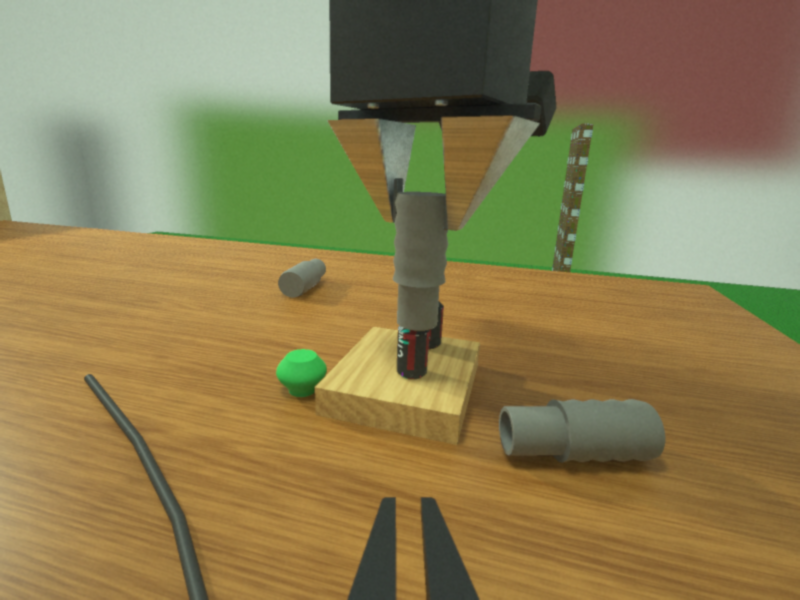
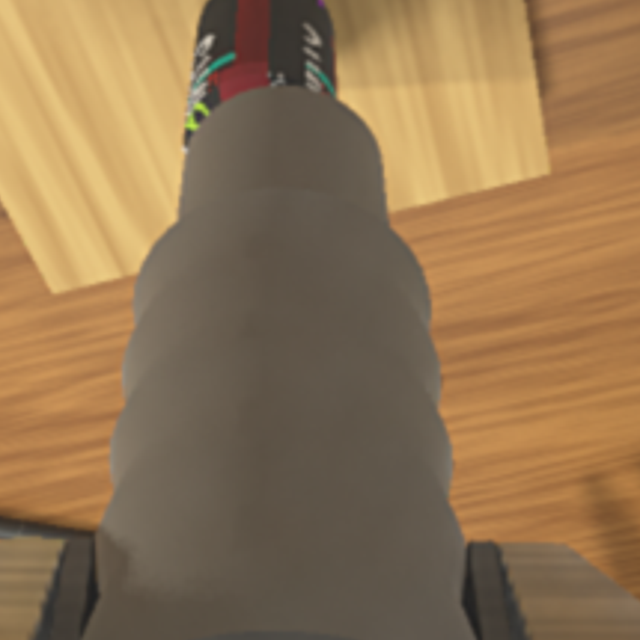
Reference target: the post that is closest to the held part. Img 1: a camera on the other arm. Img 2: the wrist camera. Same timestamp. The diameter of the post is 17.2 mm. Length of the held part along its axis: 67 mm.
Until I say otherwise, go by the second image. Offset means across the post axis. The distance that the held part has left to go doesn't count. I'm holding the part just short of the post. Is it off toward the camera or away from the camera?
It's off away from the camera.
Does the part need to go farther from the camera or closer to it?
Closer to the camera, by 0.9 mm.
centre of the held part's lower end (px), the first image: (416, 323)
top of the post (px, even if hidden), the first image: (413, 325)
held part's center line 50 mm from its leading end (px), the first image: (421, 229)
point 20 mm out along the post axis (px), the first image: (415, 289)
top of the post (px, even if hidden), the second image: (261, 155)
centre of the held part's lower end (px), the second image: (283, 175)
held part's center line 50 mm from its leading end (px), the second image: (281, 539)
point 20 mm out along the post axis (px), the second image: (258, 269)
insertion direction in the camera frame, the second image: [0.01, -0.70, 0.71]
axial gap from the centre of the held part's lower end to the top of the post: 2.2 mm
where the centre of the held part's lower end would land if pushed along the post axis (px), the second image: (283, 163)
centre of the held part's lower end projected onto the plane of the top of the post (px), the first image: (416, 326)
